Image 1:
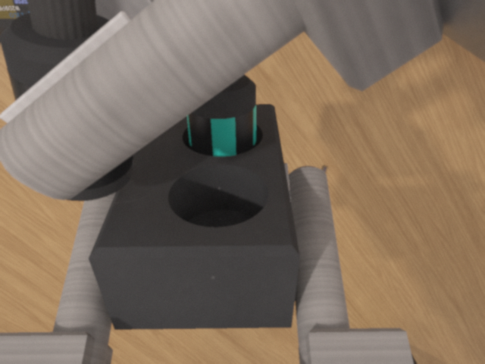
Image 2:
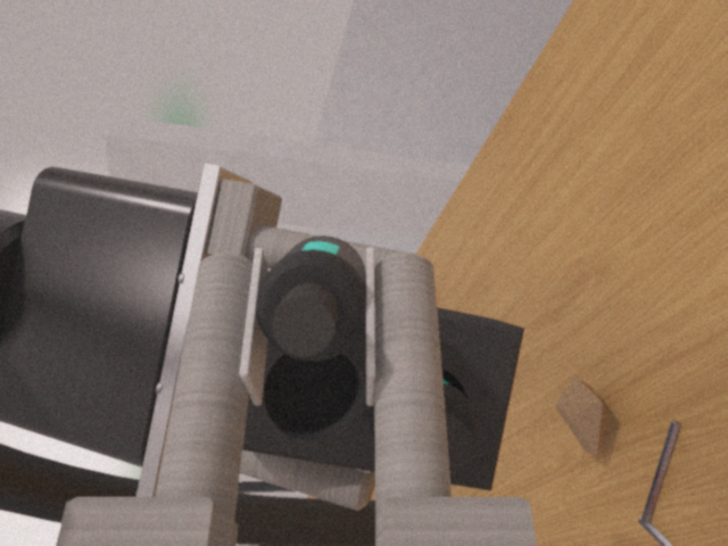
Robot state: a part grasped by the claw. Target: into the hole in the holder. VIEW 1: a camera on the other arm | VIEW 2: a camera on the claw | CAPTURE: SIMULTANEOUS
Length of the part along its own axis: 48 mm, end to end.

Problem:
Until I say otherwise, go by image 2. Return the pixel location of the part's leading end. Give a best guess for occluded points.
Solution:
[323, 277]
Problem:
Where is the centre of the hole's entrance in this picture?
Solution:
[313, 392]
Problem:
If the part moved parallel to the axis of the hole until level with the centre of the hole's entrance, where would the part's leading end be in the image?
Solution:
[322, 276]
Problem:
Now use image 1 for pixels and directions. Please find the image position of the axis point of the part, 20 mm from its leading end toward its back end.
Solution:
[76, 102]
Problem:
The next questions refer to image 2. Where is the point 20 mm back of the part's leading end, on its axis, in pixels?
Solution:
[317, 293]
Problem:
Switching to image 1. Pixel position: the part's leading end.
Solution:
[87, 175]
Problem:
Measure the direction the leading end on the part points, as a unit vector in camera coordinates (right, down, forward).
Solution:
[-0.16, 0.74, 0.65]
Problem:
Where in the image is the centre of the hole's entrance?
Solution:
[218, 192]
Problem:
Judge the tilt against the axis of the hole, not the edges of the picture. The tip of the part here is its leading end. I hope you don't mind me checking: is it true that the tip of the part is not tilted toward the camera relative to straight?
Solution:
Yes
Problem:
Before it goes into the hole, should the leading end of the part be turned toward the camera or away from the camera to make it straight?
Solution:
toward
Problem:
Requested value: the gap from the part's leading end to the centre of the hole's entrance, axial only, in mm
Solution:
8.9
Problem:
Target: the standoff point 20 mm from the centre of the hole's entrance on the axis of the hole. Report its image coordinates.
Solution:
[214, 125]
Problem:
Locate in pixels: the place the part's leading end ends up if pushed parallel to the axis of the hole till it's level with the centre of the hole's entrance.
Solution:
[95, 203]
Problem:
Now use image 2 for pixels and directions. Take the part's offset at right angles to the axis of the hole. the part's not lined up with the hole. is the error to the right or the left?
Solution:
to the right
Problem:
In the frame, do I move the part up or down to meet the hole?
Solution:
down
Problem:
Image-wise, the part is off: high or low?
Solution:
High
